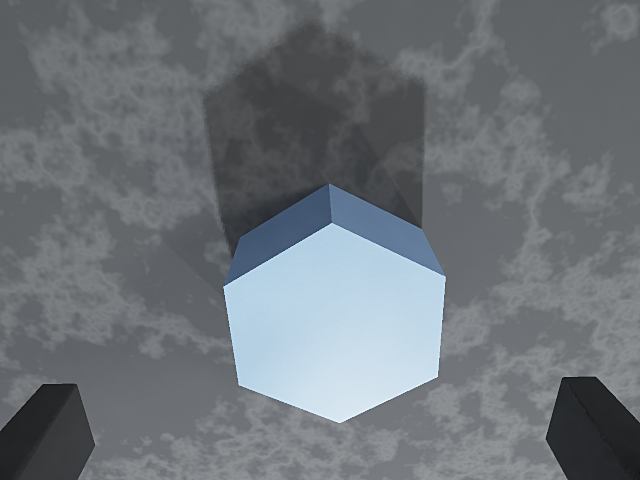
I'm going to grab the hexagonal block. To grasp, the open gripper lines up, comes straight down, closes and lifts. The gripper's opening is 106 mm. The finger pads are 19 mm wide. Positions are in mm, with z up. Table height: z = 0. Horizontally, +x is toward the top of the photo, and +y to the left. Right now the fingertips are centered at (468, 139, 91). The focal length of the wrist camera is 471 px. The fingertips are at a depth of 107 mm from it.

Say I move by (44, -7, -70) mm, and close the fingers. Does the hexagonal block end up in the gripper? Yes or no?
No

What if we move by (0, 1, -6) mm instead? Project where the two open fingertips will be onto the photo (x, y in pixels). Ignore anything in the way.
(91, 398) and (537, 392)

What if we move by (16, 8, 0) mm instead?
(35, 361) and (533, 354)

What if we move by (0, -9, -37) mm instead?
(171, 321) and (527, 316)

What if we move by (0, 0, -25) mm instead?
(126, 345) and (511, 340)

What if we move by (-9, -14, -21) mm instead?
(180, 381) and (563, 376)

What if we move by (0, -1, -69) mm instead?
(172, 268) and (467, 265)
